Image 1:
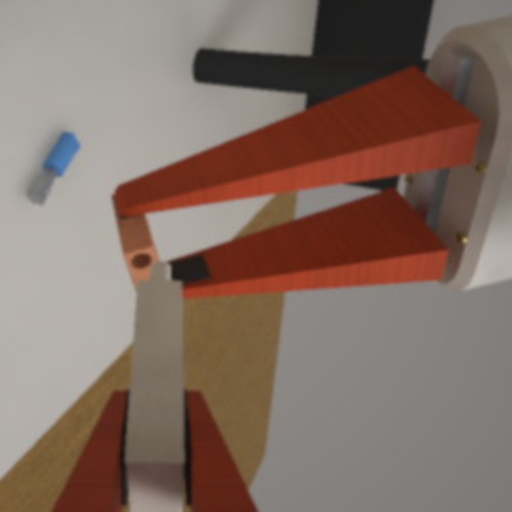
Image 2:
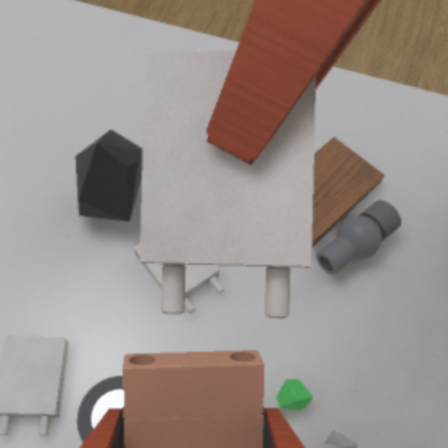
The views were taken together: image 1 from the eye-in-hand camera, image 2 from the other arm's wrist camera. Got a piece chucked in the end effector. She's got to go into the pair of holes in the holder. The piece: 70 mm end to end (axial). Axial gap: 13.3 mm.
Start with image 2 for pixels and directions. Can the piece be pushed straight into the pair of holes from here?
No. Swing the piece's rear end 11 deg nearer to the camera, pivoting on its leading end. Twist it 12 deg anticlockwise, as seen from its rear end. Shift the piece 8.6 mm to the left and 2.3 mm further from the camera. Then slide it straight in.
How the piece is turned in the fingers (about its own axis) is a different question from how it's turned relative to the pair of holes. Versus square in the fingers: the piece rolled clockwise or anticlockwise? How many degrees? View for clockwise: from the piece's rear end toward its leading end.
0 deg
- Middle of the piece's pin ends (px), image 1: [160, 297]
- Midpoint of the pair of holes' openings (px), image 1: [150, 288]
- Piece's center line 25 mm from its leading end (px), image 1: [159, 359]
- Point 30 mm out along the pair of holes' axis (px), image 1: [166, 355]
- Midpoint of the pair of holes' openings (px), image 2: [192, 358]
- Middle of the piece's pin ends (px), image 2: [224, 315]
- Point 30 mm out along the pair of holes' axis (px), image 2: [192, 253]
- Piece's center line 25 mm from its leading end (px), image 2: [226, 222]
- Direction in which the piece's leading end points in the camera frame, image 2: [-0.03, 1.00, 0.00]
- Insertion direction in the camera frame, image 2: [0.00, 0.98, 0.20]
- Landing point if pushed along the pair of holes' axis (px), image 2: [223, 361]
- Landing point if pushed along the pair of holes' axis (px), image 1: [153, 269]
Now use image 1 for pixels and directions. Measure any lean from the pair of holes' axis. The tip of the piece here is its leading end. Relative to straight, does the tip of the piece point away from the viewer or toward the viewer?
away
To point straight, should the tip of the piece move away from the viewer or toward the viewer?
toward
